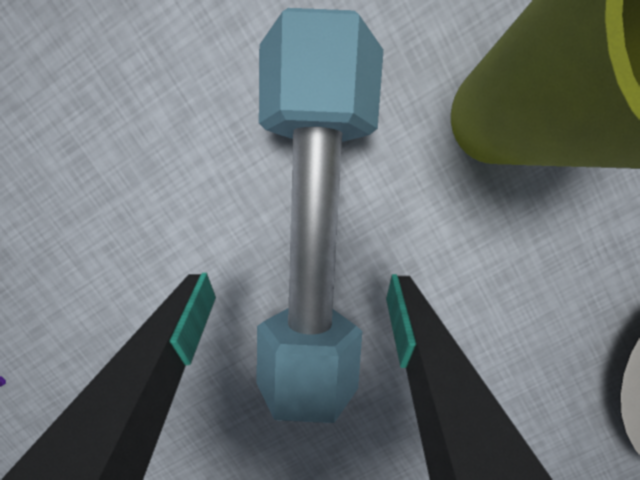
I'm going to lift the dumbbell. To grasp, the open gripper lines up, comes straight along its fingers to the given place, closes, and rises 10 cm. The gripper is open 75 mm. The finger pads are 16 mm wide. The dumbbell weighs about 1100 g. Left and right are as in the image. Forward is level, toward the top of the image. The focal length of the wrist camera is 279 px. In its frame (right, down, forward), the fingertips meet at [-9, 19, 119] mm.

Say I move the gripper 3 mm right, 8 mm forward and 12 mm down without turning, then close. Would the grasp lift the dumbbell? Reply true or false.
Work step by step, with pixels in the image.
Open fingertips: [227, 261] and [389, 262]
Their height above the table: 44 mm
Way in: clear.
Between the pads: nothing. They close 3 mm short of it.
Answer: false
